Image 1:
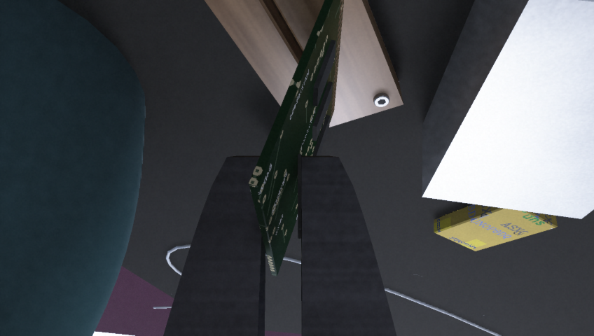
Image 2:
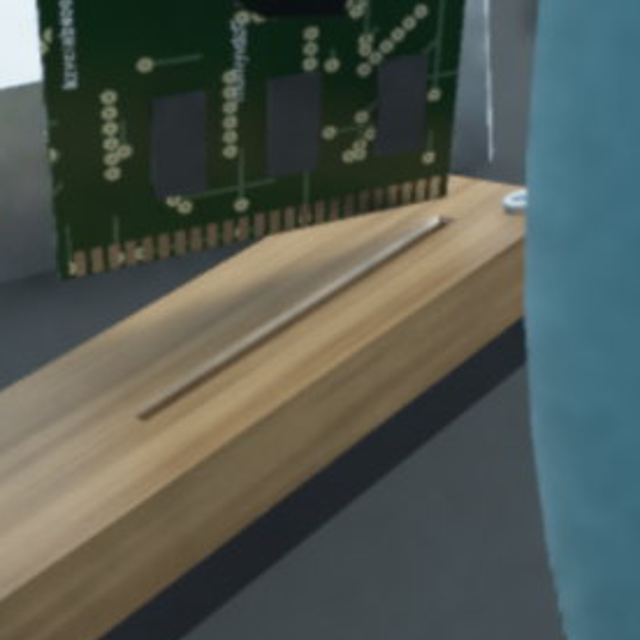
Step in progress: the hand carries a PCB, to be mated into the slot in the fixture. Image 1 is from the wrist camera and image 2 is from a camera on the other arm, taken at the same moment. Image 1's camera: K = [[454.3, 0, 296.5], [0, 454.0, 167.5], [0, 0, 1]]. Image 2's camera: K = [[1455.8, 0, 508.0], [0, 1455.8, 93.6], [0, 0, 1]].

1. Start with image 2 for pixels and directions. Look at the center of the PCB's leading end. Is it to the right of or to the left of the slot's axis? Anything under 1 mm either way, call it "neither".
Left
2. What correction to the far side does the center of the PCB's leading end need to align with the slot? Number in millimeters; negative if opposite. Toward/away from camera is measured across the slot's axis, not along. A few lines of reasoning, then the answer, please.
Image 2: leading end at (262, 234), slot at (307, 307)
Image 1: leading end at (336, 50), slot at (289, 38)
Let g be the gap along the axis, d the offset away from image 2's camera, and s the offset to the right in image 2
s ≈ -3.3 mm
In image 2 it looks 10.2 mm out along the axis: 0.9 g + 0.43 d = 10.2
In image 1 it looks 11.9 mm across the axis (right is positive): 0.98 d - 0.21 s = 11.9
Solving: g = 5.9 mm, d = 11.4 mm
Answer: -11.4
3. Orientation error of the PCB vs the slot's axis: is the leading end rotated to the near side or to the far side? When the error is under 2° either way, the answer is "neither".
Far side
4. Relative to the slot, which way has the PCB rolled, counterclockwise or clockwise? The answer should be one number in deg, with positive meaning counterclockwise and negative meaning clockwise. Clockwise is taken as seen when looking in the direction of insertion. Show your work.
Across its leading end, its midline runs from (63, 277) to (440, 195)
Matched to the slot, that would run from (105, 328) to (393, 156)
So it's rolled about 25° clockwise
Answer: -25
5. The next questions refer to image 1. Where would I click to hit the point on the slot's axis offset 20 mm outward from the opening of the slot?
(289, 92)
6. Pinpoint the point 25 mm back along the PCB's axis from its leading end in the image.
(307, 129)
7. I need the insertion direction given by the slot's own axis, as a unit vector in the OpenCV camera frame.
[-0.01, -0.81, 0.59]
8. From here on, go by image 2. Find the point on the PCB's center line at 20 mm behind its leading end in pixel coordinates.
(264, 102)
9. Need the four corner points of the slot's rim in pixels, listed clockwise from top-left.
(132, 412), (438, 217), (451, 220), (146, 417)
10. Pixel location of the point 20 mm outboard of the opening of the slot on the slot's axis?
(272, 154)
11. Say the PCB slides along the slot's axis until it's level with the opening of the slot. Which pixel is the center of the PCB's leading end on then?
(272, 275)
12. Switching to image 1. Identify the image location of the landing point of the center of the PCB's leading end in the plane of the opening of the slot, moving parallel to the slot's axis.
(335, 36)
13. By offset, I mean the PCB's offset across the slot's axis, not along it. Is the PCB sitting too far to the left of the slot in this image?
No
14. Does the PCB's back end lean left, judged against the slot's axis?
Yes
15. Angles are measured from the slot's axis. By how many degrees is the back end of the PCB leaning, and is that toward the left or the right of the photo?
19°, toward the left.
